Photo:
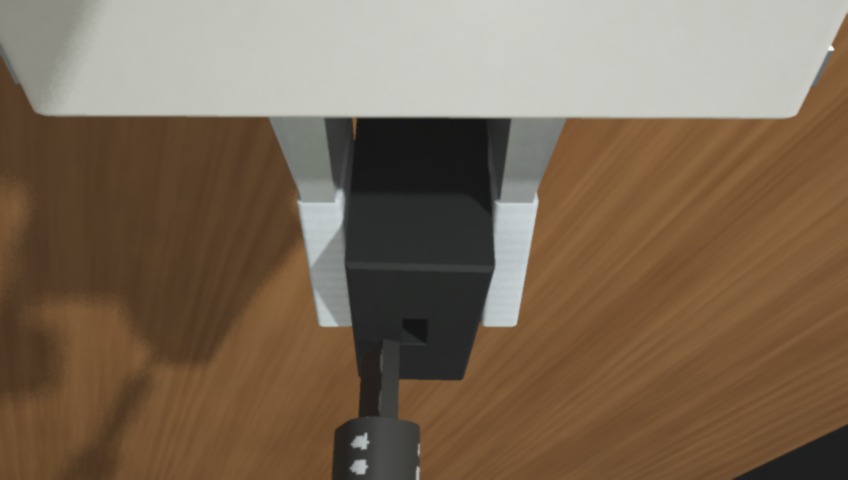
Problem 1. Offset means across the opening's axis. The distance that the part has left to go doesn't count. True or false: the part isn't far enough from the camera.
False
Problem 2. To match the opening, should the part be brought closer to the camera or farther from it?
Closer
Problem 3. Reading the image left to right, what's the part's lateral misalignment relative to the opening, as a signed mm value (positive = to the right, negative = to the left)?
-5.7 mm
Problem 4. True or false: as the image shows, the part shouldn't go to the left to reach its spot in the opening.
True
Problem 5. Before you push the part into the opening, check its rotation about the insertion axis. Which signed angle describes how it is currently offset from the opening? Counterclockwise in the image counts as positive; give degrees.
-24.9°
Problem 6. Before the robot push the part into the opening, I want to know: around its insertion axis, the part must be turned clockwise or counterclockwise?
Counterclockwise
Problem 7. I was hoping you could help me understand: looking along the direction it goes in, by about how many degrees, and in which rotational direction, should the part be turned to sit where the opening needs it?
24.9° counterclockwise
